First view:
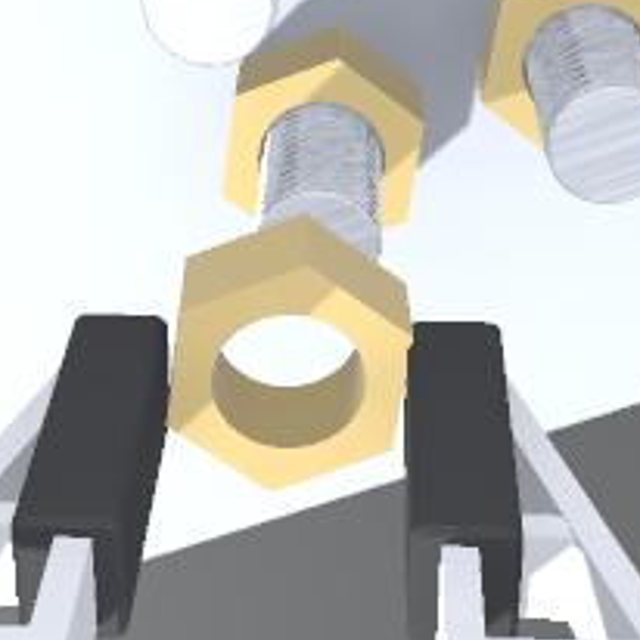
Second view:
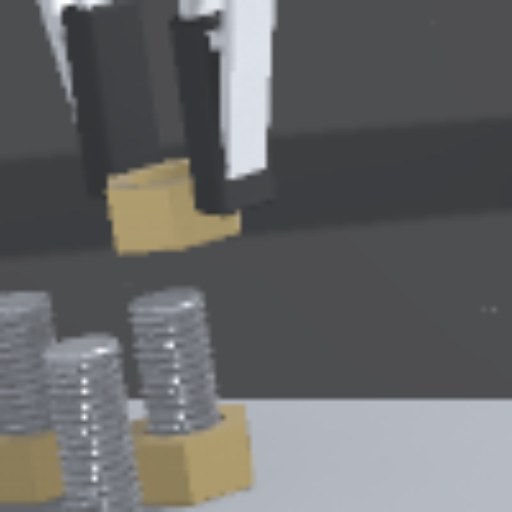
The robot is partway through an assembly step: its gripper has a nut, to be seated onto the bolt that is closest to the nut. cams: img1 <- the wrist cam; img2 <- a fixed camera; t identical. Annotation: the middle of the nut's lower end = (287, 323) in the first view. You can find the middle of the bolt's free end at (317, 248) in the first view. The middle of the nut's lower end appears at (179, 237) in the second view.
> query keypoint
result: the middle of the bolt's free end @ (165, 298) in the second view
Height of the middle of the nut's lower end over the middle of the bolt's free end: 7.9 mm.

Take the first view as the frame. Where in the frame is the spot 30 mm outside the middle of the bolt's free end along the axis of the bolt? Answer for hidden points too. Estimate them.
(306, 464)
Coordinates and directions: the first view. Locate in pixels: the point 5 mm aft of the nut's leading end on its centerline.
(288, 357)
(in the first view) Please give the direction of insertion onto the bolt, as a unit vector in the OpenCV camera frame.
[0.01, -0.47, 0.88]
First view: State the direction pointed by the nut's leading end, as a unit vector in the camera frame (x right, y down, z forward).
[-0.03, -0.47, 0.88]
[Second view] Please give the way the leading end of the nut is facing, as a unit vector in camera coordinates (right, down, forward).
[0.16, 0.98, 0.11]
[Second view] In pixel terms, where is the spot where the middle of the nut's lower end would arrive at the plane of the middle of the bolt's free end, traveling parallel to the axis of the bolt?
(188, 295)
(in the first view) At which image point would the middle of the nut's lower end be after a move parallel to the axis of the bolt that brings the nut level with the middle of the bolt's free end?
(291, 274)
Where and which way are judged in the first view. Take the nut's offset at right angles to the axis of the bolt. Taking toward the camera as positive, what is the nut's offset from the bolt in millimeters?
-2.4 mm
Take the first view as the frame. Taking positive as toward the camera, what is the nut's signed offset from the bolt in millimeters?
-2.4 mm
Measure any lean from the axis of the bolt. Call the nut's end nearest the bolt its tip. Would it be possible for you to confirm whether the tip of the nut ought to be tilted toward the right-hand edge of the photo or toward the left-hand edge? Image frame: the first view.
It ought to be tilted toward the right-hand edge.
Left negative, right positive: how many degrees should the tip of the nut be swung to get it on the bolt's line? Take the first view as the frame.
3°
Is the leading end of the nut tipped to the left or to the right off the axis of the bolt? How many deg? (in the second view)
2° right
